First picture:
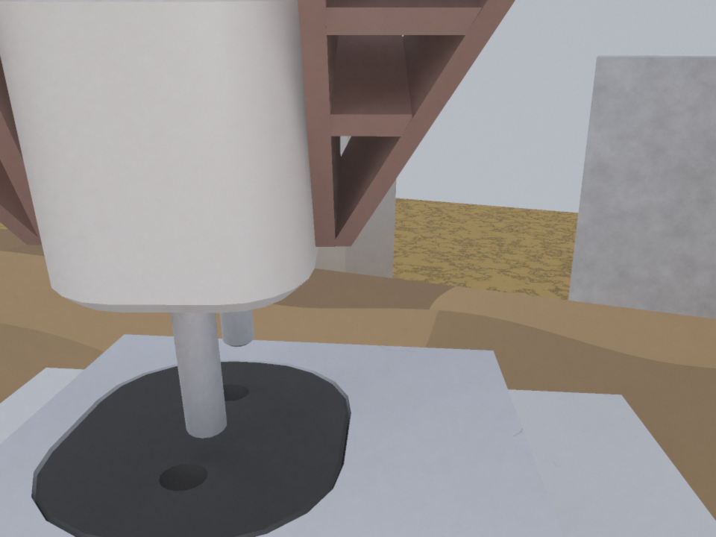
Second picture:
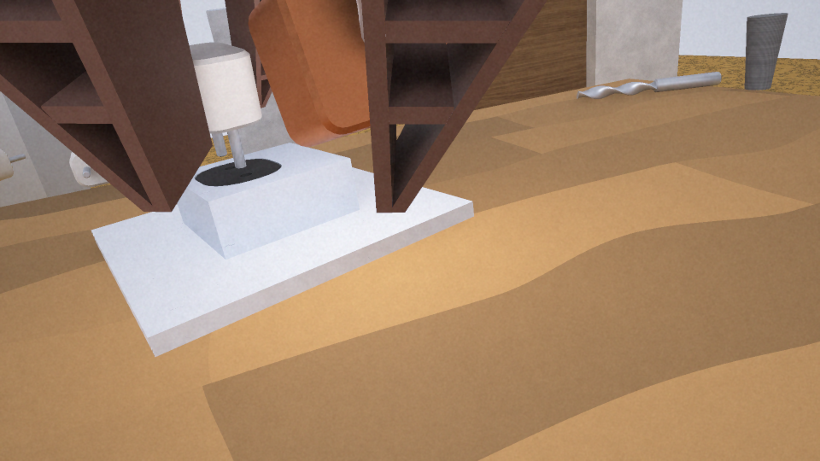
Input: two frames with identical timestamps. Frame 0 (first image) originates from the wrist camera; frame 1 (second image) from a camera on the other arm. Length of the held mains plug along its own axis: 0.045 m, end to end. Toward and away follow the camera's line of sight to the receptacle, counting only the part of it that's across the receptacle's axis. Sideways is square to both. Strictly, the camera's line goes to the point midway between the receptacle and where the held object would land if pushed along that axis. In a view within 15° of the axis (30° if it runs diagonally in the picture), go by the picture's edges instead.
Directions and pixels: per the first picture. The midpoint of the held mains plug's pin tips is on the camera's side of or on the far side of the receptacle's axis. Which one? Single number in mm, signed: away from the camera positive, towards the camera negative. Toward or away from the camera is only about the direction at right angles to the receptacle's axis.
5.7

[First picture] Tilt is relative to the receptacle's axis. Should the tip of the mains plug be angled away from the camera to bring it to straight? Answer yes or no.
no
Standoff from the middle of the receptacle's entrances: 3.5 mm
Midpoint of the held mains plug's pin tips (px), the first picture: (224, 379)

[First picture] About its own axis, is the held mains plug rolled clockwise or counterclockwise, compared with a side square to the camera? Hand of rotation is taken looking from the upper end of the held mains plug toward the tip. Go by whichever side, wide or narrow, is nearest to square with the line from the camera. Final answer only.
Clockwise
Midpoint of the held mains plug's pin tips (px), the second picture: (231, 161)
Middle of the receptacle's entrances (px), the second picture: (237, 171)
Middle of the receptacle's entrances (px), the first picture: (209, 429)
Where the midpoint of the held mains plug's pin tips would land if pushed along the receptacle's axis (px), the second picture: (233, 169)
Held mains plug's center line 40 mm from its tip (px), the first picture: (189, 38)
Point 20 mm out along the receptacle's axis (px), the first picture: (202, 263)
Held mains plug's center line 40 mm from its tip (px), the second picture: (208, 64)

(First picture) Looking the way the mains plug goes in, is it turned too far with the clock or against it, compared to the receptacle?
Against it

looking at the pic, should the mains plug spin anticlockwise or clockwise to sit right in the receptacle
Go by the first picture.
clockwise
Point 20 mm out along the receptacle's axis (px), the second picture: (225, 123)

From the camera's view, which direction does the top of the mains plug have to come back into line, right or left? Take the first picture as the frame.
Right

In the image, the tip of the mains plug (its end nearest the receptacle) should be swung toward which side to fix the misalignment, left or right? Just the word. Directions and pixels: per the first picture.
left
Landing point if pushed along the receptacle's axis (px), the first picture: (225, 405)
